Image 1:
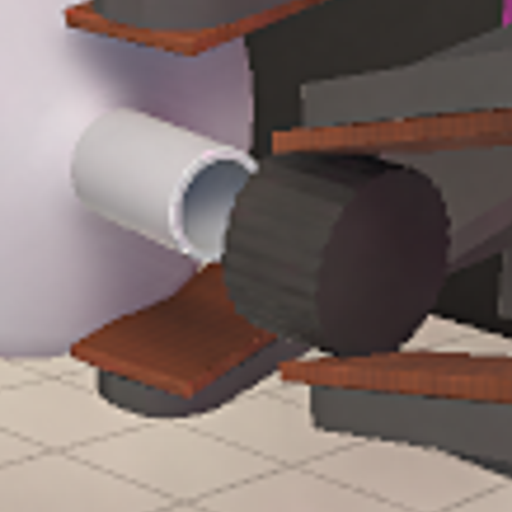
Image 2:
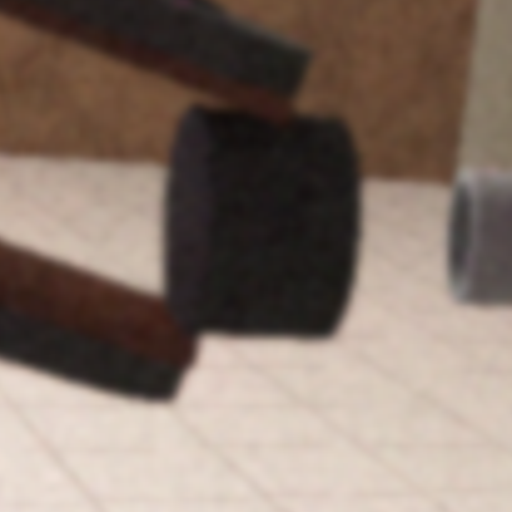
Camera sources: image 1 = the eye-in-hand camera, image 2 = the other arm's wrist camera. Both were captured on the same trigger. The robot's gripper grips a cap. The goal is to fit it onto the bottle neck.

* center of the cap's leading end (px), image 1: (292, 235)
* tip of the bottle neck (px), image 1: (219, 206)
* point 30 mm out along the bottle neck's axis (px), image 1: (407, 286)
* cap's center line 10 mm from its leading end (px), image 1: (364, 259)
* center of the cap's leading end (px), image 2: (330, 229)
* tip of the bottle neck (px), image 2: (459, 237)
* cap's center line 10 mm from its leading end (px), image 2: (217, 222)
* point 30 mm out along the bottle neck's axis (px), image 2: (117, 214)
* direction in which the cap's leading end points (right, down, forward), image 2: [0.90, 0.04, 0.43]
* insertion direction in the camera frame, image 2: [0.95, 0.05, 0.32]
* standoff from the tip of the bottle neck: 12 mm
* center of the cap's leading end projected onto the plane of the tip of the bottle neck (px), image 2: (460, 237)
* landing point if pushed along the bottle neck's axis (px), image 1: (223, 205)

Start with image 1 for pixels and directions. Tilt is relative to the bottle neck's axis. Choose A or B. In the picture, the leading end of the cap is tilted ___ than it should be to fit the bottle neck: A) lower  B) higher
A

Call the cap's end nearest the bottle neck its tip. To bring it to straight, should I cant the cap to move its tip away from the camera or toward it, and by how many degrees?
Tip away from the camera, 6°

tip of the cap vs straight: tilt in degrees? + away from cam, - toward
-6°

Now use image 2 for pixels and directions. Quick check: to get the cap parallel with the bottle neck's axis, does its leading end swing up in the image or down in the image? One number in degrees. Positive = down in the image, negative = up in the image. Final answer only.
0

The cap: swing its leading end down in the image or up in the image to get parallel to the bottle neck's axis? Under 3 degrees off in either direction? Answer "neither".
neither
